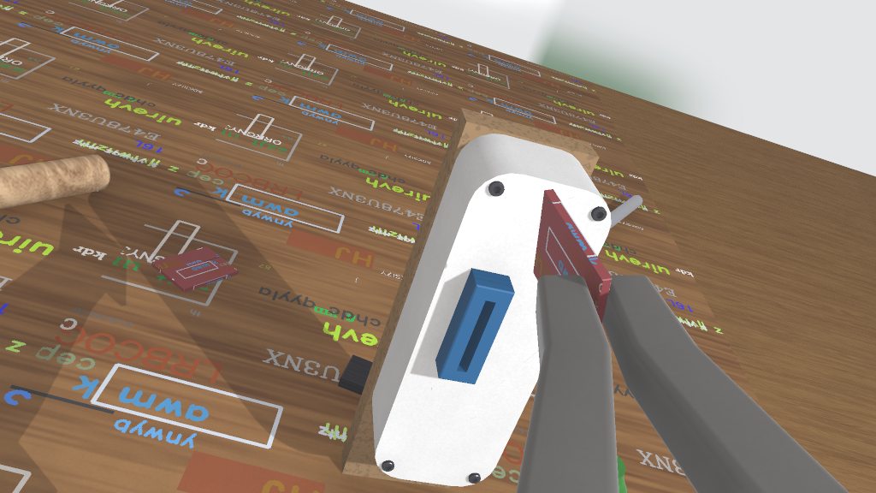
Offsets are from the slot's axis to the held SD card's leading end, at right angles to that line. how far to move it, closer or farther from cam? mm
farther, 36 mm

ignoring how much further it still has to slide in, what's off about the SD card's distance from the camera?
it's too close

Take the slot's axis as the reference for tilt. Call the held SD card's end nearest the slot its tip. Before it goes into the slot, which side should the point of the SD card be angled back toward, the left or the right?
It should be angled back toward the right.

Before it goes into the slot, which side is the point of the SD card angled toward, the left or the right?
It's angled toward the left.

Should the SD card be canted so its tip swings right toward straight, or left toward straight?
Right

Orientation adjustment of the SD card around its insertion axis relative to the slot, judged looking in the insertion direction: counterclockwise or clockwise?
clockwise

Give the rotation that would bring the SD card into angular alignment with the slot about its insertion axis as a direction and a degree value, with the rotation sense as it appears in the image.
clockwise 17.5 deg

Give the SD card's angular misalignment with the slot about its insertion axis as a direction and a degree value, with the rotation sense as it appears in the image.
anticlockwise 17.5 deg

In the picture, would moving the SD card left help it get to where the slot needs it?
Yes

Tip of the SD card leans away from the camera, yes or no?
No

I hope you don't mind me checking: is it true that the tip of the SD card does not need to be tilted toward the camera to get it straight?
Yes

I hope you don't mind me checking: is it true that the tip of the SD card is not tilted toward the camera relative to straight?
No
